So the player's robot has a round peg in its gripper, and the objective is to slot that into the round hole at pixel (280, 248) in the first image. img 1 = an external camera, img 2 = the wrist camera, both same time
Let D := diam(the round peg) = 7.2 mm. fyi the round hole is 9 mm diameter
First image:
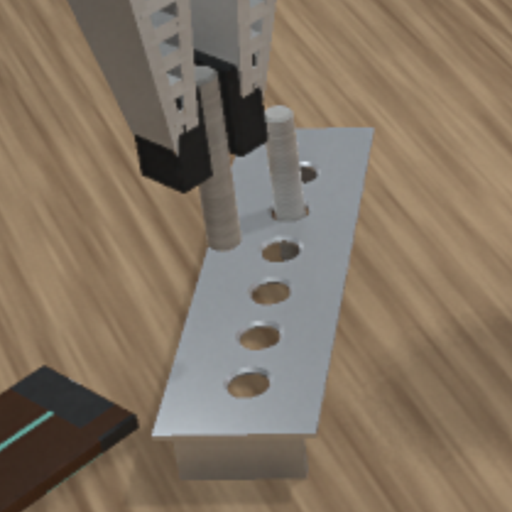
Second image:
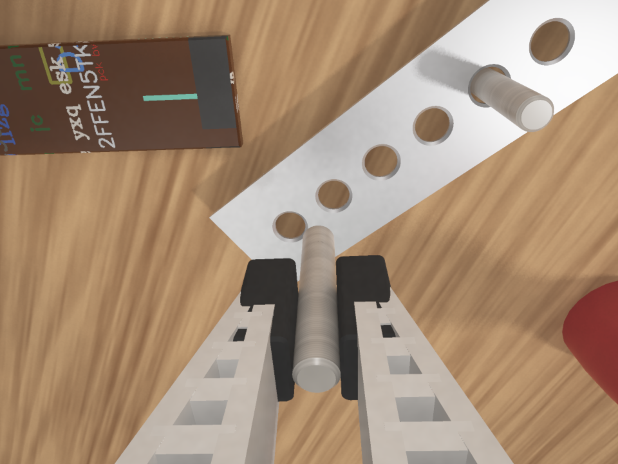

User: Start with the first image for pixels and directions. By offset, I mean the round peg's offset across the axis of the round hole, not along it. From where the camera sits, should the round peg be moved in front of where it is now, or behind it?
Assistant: behind
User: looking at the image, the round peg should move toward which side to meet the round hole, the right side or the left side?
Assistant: the right side
